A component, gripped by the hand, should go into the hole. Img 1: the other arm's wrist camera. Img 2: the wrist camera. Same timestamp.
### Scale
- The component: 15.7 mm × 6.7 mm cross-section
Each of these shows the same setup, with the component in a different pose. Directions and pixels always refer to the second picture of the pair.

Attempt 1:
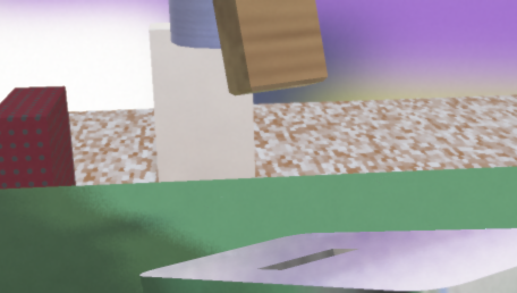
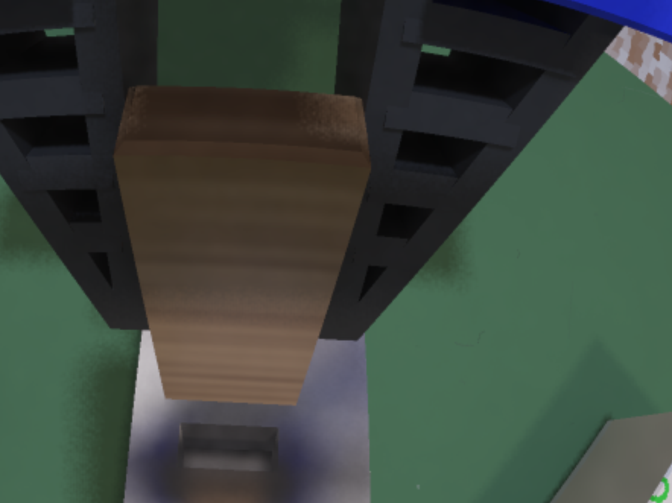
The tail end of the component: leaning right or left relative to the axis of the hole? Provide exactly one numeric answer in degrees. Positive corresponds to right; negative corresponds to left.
0

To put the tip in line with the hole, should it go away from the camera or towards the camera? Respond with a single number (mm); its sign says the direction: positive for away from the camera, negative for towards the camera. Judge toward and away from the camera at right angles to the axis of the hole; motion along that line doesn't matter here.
0

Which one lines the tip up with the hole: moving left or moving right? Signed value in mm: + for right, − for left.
0

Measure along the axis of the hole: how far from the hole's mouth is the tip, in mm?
29 mm

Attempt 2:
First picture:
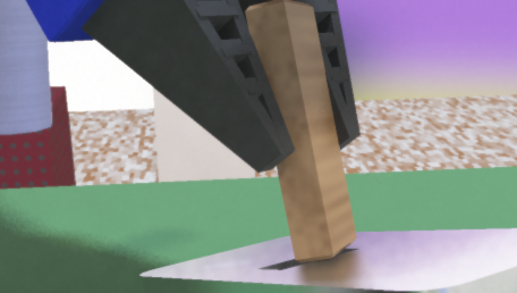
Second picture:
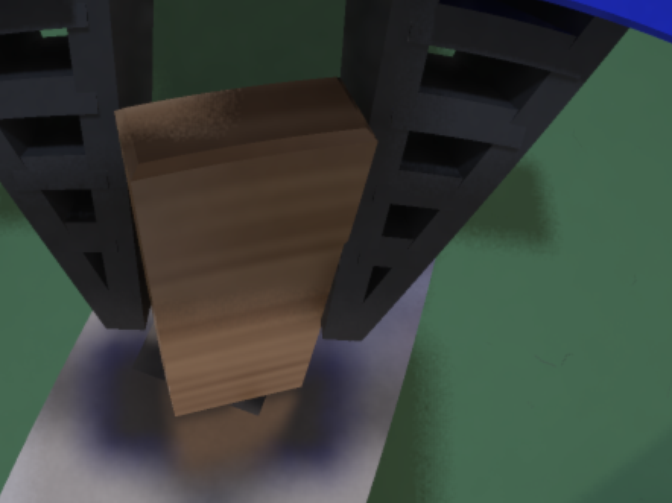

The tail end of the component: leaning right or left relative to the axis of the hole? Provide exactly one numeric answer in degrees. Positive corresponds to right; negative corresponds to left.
-1

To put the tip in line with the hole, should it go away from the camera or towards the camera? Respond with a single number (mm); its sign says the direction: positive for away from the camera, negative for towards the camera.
2

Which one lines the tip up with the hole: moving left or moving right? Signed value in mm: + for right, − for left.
-3

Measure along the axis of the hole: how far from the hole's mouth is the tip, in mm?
0 mm

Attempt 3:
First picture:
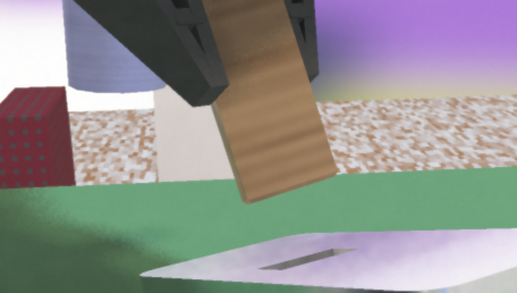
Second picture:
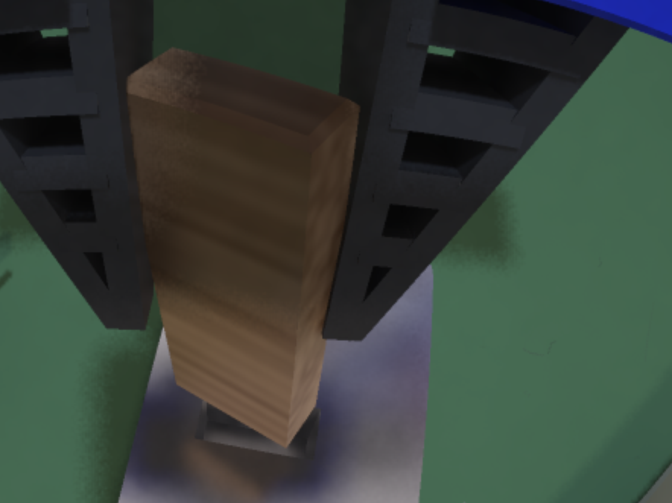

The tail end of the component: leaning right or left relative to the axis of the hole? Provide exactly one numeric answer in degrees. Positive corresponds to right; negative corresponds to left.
-4

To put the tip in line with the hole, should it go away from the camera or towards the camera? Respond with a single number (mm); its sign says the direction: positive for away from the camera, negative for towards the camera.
1

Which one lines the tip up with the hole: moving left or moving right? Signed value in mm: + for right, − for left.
2

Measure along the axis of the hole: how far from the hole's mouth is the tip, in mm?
12 mm

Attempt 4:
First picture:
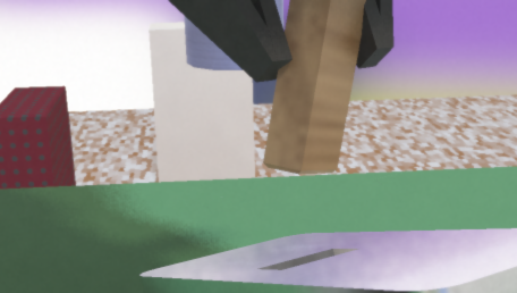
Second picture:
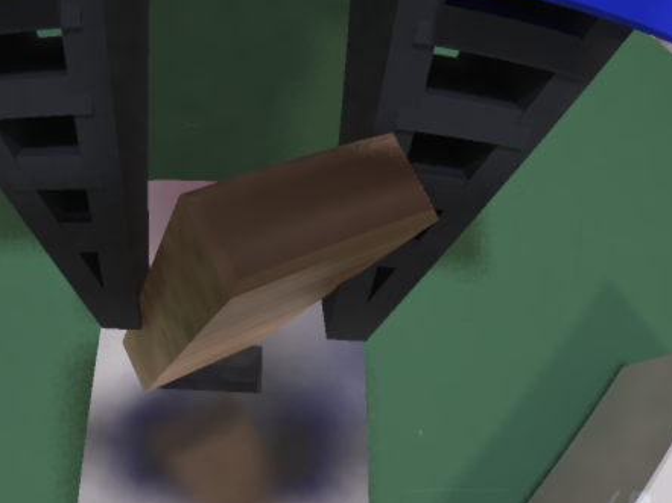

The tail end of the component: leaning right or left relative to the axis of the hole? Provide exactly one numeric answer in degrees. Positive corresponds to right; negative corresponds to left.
12

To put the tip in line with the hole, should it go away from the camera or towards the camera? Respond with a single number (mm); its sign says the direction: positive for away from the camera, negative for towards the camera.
4

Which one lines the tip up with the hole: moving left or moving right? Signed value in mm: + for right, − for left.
2

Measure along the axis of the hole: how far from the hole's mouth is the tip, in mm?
15 mm
